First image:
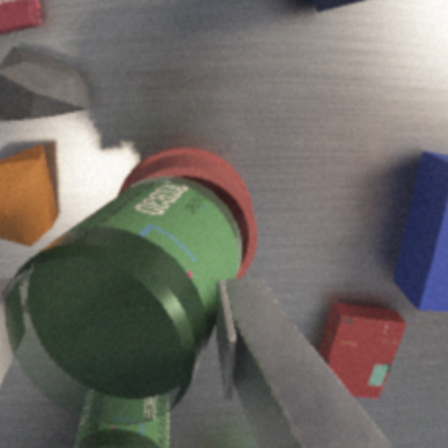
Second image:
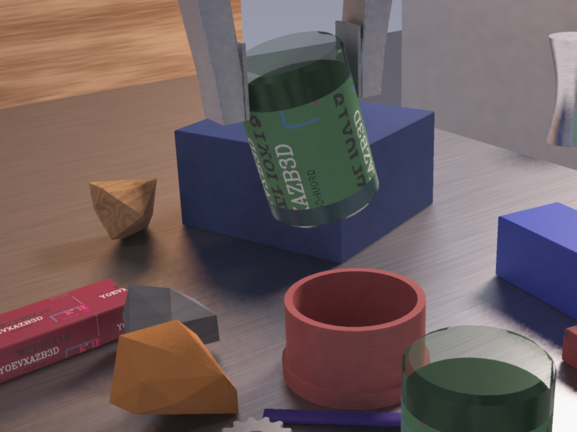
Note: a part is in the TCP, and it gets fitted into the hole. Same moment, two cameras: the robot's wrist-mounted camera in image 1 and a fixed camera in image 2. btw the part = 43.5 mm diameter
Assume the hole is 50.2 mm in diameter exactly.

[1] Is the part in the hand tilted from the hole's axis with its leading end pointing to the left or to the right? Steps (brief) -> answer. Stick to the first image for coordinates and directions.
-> Leading end at [172, 244]
50 mm back along its center line: [111, 319]
If it were straight, that would be at [171, 323]
The difference has a component of 59.9 px to the left
At about 4.51 px/mm, that's 59.9 / 4.51 = 13.3 mm
Its tail end leans asin(13.3 / 50) = 15° that way, so its leading end points to the right
Answer: right
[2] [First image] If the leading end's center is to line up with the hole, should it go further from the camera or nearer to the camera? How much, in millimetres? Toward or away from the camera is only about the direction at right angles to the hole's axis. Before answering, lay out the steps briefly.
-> The first image: leading end at [172, 244], hole at [184, 239]
The second image: leading end at [325, 199], hole at [354, 297]
Let g be the gap along the axis, d the offset away from the first image's camera, and s the offset to the right in the first image
s ≈ -4.1 mm
In the first image it looks 1.2 mm out along the axis: 0.34 g + 0.94 d + 0.03 s = 1.2
In the second image it looks 38.4 mm out along the axis: 0.9 g - 0.36 d + 0.27 s = 38.4
Solving: g = 38.8 mm, d = -12.6 mm
Answer: 12.6 mm further
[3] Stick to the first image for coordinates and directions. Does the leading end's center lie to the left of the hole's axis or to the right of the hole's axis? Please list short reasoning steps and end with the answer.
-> Leading end at [172, 244], hole at [184, 239]
Gap along the axis ≈ 39.0 mm
Pushed straight in, it lands at [172, 208]
Its miss has a component of 10.8 px to the left
Scale that way ≈ 2.64 px/mm
Offset = 10.8 / 2.64 = 4.1 mm
Answer: left
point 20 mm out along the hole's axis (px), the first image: [185, 258]
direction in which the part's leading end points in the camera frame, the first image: [0.26, -0.38, 0.88]
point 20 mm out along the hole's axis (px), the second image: [354, 251]
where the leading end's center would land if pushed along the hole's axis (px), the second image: [328, 289]
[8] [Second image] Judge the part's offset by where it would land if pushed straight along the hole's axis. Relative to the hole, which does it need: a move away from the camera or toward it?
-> toward
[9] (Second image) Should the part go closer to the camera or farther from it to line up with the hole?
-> Closer
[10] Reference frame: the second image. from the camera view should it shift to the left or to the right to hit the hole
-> to the right
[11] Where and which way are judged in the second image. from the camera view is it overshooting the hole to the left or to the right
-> to the left
